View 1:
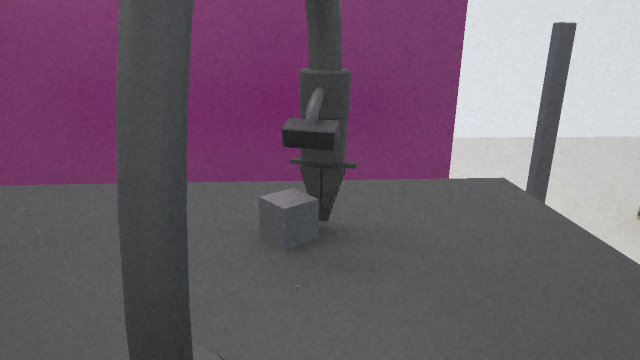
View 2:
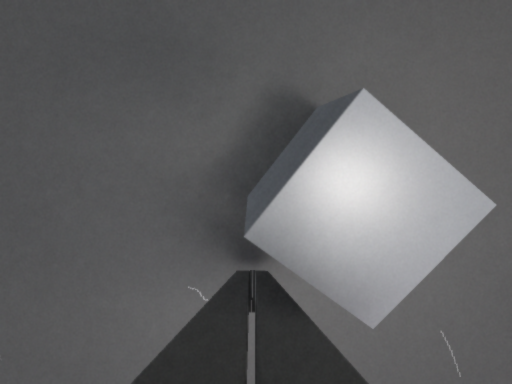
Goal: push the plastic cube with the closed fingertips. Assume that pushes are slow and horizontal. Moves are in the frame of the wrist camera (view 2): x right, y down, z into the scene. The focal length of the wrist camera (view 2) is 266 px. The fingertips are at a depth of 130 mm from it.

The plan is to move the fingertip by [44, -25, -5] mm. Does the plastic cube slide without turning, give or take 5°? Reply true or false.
false
